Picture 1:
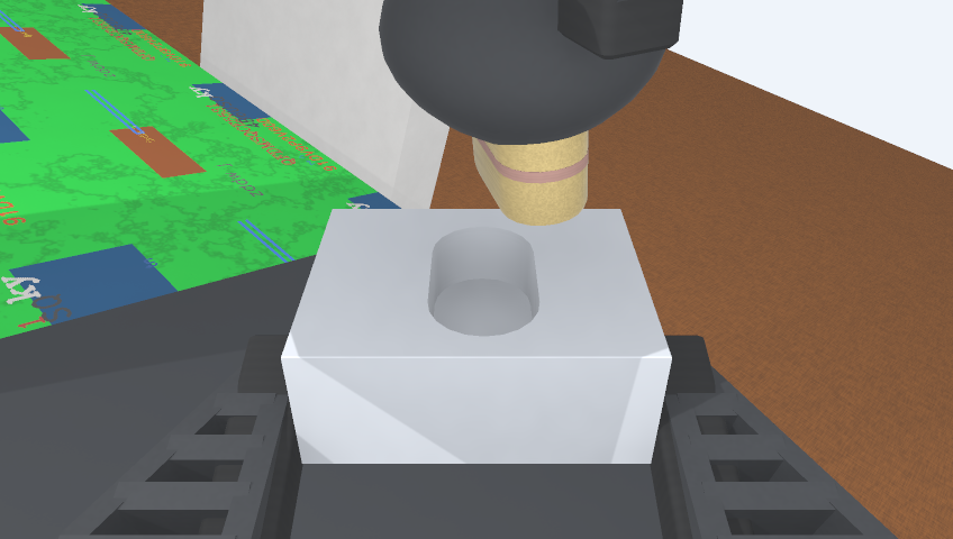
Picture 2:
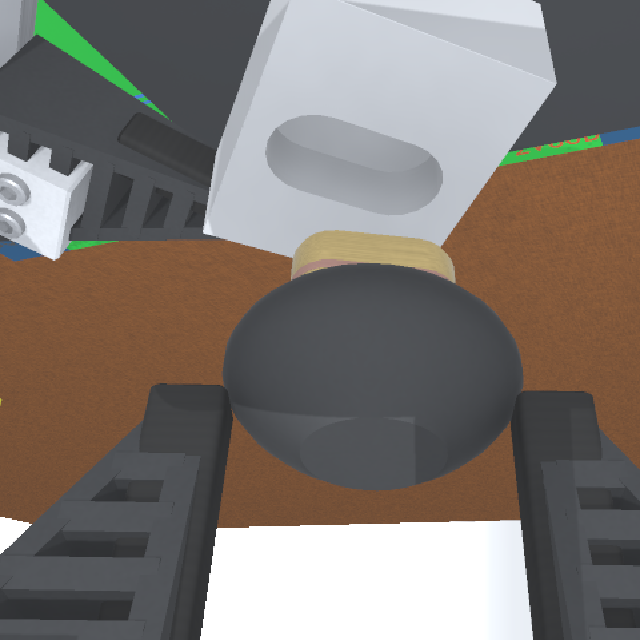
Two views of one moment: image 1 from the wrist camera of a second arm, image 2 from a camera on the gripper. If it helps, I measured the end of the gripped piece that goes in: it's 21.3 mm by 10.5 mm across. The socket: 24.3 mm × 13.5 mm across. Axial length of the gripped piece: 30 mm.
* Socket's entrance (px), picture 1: [483, 275]
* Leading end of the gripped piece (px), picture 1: [528, 183]
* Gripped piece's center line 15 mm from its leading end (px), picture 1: [522, 65]
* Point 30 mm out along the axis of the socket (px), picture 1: [484, 35]
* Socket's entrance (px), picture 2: [355, 168]
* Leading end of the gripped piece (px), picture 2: [373, 262]
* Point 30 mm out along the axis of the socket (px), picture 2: [351, 352]
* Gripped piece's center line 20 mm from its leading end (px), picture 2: [373, 381]
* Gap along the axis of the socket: 10.4 mm
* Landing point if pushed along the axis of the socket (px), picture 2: [373, 206]
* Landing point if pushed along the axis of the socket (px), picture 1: [525, 254]
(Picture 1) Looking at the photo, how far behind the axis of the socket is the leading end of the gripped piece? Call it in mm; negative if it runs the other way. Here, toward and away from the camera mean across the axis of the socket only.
5.2
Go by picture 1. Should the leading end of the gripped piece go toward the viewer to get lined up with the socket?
Yes
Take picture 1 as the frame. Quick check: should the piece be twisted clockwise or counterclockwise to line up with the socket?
clockwise
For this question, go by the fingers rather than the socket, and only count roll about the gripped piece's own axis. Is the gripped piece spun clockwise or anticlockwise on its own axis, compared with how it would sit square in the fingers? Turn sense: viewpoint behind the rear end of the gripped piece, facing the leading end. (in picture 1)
Clockwise
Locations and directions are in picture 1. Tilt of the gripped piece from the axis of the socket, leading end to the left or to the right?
Right
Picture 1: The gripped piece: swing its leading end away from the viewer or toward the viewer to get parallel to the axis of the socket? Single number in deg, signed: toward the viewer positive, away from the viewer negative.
2
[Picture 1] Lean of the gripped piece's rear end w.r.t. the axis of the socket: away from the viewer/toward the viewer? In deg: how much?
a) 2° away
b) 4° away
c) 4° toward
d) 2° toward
d
